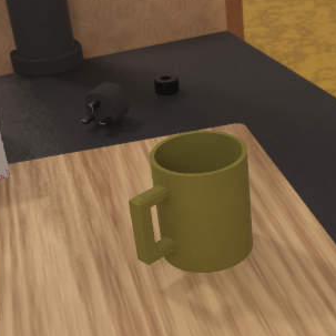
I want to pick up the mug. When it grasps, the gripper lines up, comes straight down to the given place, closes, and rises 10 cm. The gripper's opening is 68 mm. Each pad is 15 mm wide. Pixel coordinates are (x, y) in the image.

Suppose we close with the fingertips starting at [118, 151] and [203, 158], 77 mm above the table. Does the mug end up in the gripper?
Yes.
